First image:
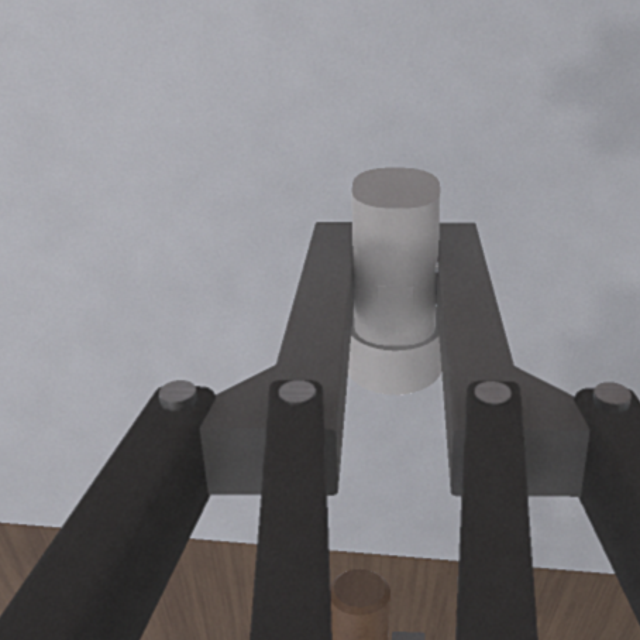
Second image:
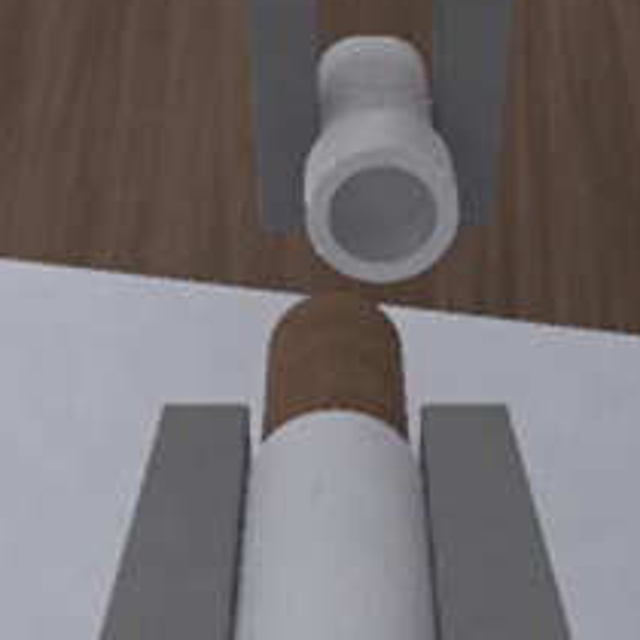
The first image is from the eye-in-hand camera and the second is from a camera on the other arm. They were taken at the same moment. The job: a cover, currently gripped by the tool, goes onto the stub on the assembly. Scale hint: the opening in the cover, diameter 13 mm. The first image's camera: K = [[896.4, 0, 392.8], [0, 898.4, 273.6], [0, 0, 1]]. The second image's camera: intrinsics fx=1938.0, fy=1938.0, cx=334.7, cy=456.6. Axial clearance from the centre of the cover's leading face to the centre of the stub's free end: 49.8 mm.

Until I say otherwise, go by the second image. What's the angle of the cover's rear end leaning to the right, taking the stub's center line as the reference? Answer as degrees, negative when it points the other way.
-1

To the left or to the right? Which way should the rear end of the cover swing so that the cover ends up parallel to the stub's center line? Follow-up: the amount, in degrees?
right, 1 degree

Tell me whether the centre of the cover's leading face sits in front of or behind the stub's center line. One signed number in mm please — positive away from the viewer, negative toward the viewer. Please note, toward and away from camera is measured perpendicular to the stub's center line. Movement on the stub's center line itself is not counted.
5.7

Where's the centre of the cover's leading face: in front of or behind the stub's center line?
behind

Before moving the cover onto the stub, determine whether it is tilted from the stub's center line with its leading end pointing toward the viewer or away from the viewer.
away
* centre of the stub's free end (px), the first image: (359, 587)
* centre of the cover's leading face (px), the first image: (394, 364)
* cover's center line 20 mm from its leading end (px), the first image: (395, 273)
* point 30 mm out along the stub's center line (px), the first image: (361, 468)
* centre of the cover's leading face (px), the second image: (382, 215)
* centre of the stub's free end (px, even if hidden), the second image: (335, 349)
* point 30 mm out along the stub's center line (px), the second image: (335, 233)
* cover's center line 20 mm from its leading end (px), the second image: (375, 142)
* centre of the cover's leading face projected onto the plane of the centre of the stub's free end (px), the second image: (393, 402)
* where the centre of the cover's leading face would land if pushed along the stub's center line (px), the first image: (387, 568)

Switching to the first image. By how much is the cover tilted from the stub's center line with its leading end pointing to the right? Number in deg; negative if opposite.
1
